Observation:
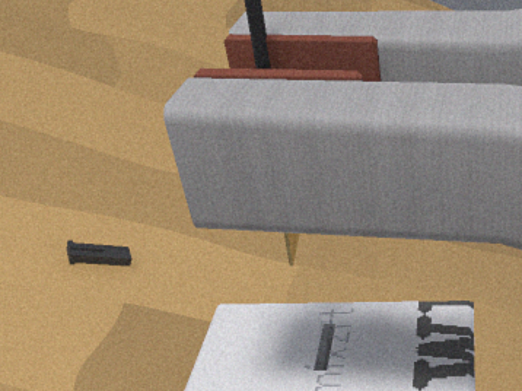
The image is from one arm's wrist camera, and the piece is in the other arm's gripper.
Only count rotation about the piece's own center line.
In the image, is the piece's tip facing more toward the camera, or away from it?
Away
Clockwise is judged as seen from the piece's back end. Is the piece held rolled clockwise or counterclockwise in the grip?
Counterclockwise
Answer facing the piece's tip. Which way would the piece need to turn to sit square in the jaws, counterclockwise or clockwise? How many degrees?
8.2° counterclockwise
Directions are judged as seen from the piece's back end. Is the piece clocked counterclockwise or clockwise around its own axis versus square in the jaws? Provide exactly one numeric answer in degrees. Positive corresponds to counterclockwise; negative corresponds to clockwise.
8.2
